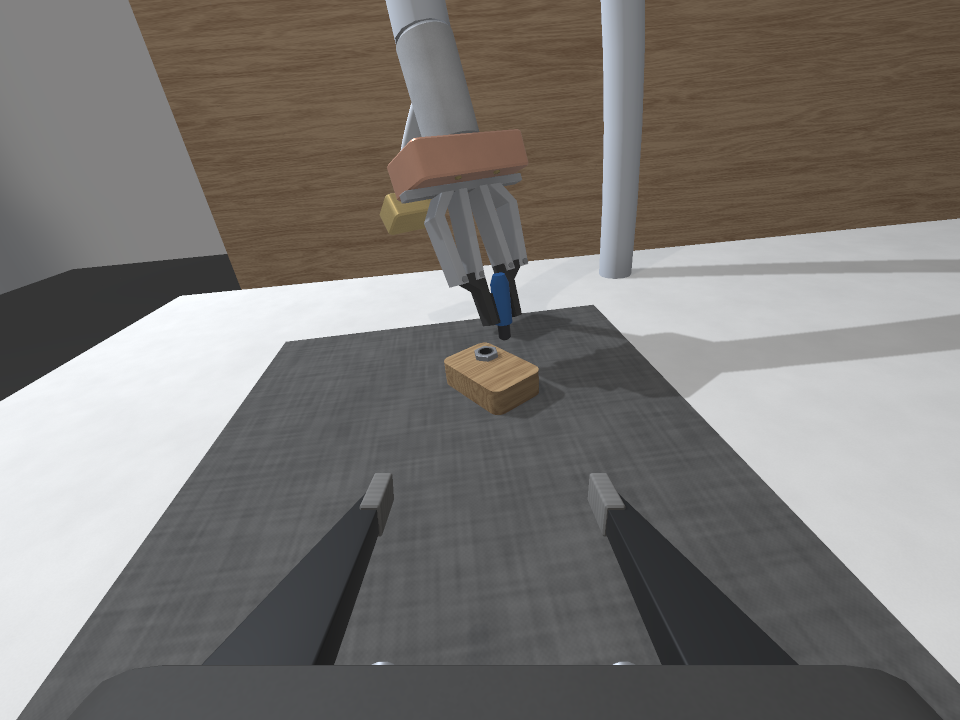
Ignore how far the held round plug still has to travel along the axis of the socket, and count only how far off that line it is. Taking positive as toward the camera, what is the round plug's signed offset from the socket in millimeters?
-13.1 mm

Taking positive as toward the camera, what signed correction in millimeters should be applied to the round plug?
+13.1 mm

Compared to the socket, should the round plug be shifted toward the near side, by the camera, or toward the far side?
Toward the near side, 13.1 mm.

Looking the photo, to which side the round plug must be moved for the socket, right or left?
Left

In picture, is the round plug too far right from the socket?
Yes

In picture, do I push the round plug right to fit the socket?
No

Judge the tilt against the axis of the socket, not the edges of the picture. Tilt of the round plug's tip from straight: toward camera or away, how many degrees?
Toward, 4°

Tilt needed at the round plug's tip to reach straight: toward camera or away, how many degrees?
Away, 4°

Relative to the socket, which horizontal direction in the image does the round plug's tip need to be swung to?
Left
